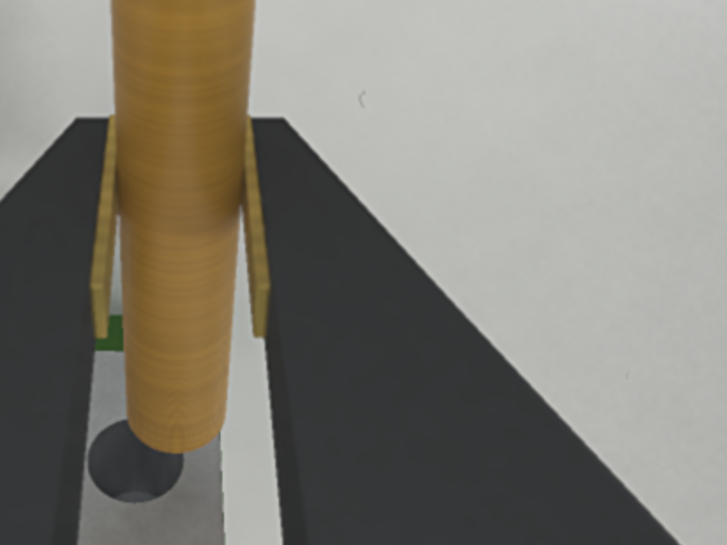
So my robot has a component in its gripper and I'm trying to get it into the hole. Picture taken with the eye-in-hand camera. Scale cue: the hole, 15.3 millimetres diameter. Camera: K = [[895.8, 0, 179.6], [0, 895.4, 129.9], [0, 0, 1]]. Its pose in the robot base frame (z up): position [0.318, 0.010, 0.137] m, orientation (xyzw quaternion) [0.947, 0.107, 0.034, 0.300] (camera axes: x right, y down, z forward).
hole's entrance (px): [135, 458]
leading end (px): [176, 408]
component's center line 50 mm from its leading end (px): [180, 147]
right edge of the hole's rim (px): [183, 459]
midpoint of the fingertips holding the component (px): [180, 137]
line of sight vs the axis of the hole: 34.7°
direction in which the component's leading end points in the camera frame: [-0.01, 0.80, 0.61]
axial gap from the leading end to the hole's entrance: 12.2 mm
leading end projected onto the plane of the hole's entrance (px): [174, 457]
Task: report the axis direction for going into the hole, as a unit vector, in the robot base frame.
[0.19, -0.98, 0.00]
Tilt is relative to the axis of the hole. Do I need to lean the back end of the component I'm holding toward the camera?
No.
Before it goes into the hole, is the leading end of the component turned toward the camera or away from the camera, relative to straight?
away
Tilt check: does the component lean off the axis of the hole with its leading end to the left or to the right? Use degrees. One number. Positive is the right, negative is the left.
1.0
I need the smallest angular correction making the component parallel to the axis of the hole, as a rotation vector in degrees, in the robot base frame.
[-2, 0, -1]
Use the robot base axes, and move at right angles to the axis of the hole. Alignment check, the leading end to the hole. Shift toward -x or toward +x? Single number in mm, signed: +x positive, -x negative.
-6.0
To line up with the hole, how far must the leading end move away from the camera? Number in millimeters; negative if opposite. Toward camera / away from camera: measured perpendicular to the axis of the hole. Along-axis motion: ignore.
-0.3
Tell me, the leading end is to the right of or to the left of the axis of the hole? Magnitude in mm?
right, 6.1 mm
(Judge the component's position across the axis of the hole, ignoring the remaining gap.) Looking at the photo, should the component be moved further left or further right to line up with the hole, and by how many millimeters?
Further left, 6.1 mm
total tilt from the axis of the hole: 2.4°
